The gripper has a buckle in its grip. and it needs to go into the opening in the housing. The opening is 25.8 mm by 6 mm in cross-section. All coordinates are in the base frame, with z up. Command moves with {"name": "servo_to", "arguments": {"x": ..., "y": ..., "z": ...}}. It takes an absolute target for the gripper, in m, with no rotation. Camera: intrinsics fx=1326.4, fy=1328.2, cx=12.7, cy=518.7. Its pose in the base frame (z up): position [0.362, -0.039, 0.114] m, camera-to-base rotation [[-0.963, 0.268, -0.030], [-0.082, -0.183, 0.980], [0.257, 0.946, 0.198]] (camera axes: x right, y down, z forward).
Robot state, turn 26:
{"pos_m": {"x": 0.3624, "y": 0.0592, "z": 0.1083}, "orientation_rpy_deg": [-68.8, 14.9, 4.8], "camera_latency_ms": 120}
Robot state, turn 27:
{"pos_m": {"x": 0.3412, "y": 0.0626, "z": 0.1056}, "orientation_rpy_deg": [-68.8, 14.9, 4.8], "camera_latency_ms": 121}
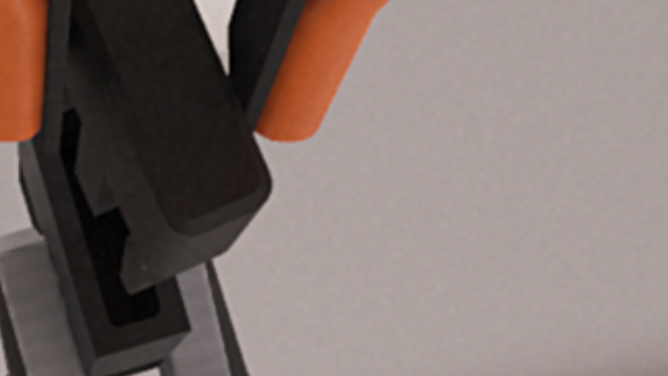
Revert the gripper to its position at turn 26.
{"name": "servo_to", "arguments": {"x": 0.3624, "y": 0.0592, "z": 0.1083}}
